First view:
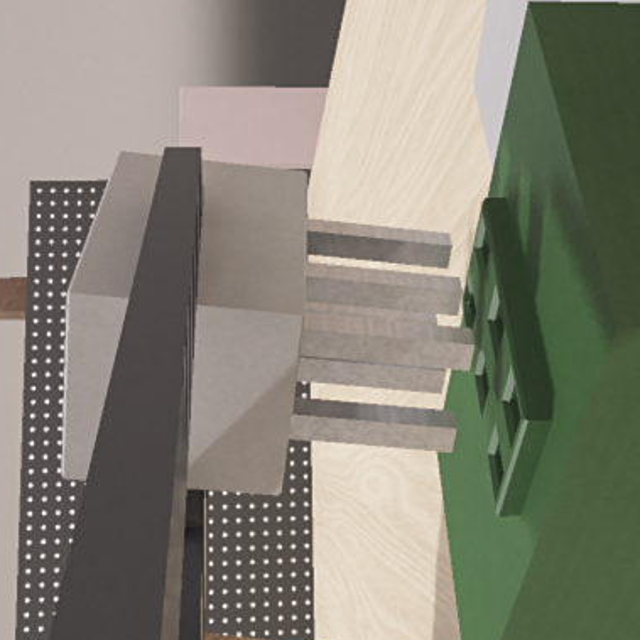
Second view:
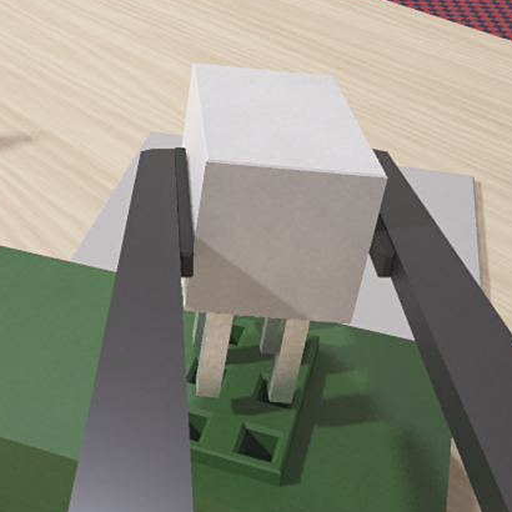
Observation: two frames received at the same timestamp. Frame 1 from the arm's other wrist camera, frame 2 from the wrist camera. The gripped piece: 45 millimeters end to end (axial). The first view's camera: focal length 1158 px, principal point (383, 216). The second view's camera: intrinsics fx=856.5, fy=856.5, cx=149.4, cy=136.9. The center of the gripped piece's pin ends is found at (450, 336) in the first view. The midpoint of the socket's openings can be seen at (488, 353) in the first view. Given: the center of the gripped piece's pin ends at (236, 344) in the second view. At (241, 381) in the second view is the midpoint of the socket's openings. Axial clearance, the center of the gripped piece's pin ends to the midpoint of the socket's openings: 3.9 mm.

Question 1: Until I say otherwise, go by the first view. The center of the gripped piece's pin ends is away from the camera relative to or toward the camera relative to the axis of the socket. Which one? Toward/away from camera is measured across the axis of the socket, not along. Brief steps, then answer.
The first view: tip at (450, 336), socket at (488, 353)
The second view: tip at (236, 344), socket at (241, 381)
Let g be the gap along the axis, d the offset away from the first view's camera, and s the offset downward in the first view
s ≈ -2.2 mm
In the first view it looks 4.8 mm out along the axis: 0.98 g + 0.2 d = 4.8
In the second view it looks -1.4 mm across the axis (right is positive): -0.67 d - 0.74 s = -1.4
Solving: g = 4.0 mm, d = 4.5 mm
So: Away
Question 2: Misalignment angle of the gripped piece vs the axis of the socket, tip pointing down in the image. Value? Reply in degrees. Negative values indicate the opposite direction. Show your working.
Tip at (450, 336)
30 mm back along its center line: (216, 314)
If it were straight, that would be at (215, 340)
The difference has a component of 26.7 px up in the image
At about 7.98 px/mm, that's 26.7 / 7.98 = 3.3 mm
Its rear end leans asin(3.3 / 30) = 6° that way, so its tip points down in the image
So: 6
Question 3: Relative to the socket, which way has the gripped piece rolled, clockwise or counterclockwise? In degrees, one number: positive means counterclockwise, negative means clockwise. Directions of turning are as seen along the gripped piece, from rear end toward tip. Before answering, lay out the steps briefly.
Across its tip, its midline runs from (440, 386) to (461, 284)
Matched to the socket, that would run from (439, 371) to (463, 298)
So it's rolled about 20° counterclockwise
So: 20
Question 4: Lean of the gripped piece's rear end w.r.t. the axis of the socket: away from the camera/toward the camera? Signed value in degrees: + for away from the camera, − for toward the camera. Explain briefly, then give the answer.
If it were straight, the gripped piece would be seen about 80° from end-on
It's seen about 80° from end-on
Its rear end leans 80 - 80 = 0°
So: 0
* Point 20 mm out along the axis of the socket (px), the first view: (328, 356)
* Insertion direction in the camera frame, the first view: [0.99, -0.01, 0.11]
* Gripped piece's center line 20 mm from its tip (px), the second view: (253, 250)
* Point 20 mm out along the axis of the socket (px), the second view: (248, 291)
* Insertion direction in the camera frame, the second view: [0.00, 0.88, 0.48]
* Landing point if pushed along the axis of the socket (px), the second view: (235, 361)
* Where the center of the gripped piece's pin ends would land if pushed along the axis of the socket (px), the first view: (480, 335)
